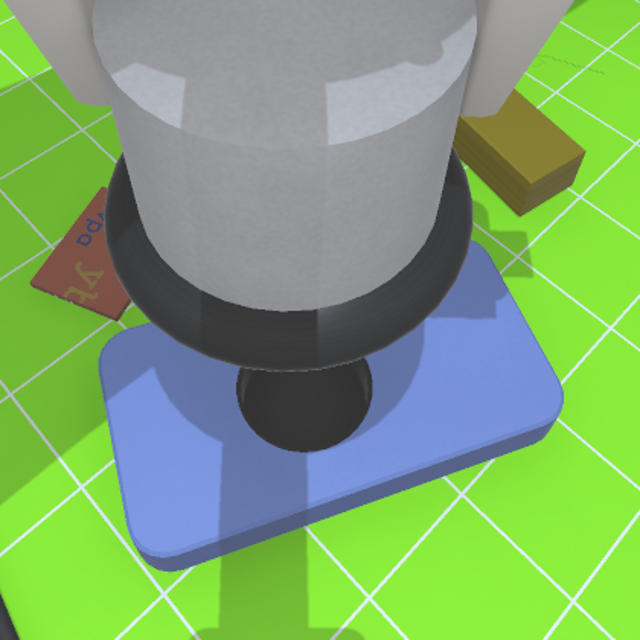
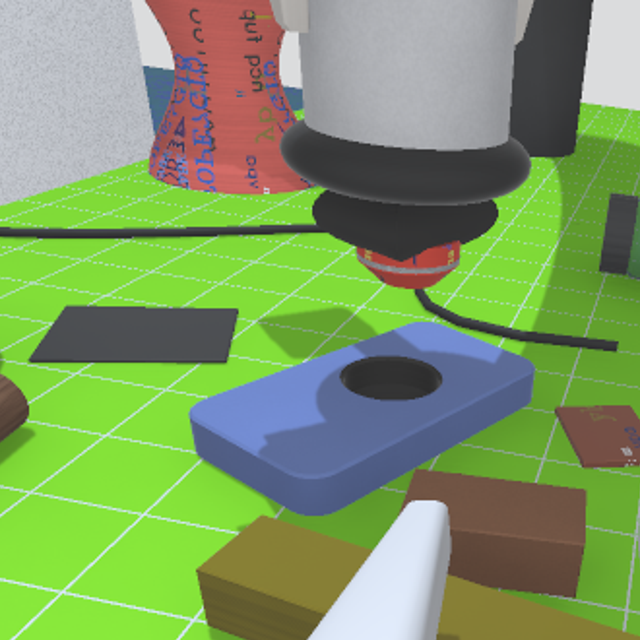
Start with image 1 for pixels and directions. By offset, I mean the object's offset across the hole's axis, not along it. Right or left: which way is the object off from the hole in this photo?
It's off to the left.
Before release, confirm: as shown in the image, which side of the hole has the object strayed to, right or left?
Left
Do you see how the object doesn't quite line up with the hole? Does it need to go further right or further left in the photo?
It needs to go further right.
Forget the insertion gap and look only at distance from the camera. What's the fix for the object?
Move it toward the camera.
